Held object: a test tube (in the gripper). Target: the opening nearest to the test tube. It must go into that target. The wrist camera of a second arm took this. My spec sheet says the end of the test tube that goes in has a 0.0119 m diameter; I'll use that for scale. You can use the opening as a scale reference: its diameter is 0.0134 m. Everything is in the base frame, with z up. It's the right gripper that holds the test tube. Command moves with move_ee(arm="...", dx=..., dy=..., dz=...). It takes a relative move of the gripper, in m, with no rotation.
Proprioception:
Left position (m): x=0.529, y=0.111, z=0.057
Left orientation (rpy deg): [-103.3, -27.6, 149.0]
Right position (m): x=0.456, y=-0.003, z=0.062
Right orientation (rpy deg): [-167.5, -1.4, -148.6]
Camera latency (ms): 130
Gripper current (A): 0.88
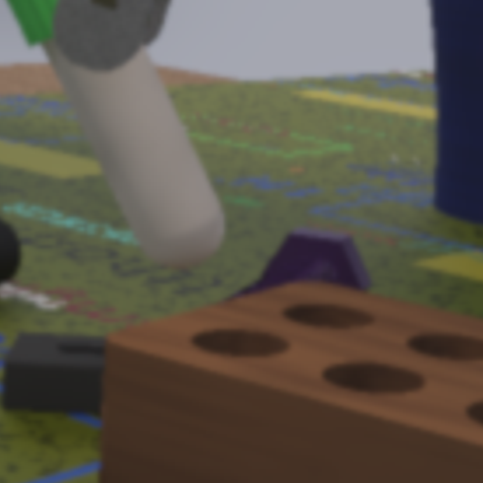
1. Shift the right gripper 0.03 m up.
move_ee(arm="right", dx=0.000, dy=0.000, dz=0.030)
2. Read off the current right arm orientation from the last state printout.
[-167.5, -1.4, -148.6]
